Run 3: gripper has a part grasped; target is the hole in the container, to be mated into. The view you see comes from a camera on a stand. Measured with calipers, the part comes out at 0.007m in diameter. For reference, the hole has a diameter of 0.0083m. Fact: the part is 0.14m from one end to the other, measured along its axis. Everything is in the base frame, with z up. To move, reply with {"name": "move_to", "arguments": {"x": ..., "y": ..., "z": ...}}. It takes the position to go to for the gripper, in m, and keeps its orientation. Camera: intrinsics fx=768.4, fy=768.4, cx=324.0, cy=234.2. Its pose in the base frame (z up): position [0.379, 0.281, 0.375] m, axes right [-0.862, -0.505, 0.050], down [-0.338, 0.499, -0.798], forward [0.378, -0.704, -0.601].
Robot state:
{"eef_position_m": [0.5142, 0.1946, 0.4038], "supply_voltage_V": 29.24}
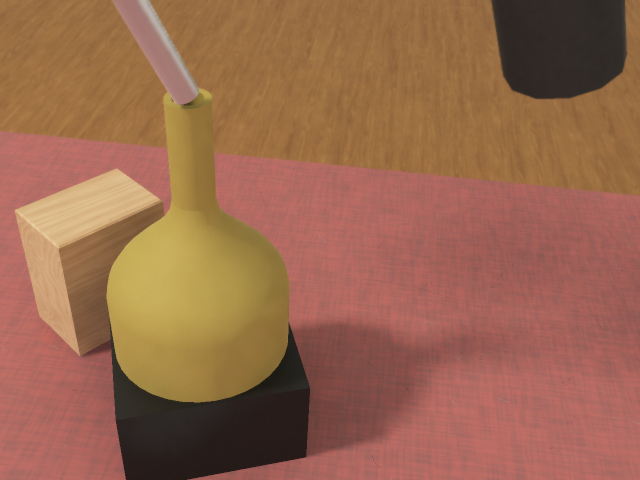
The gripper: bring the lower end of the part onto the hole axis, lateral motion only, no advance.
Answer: {"name": "move_to", "arguments": {"x": 0.5172, "y": 0.1906, "z": 0.4038}}
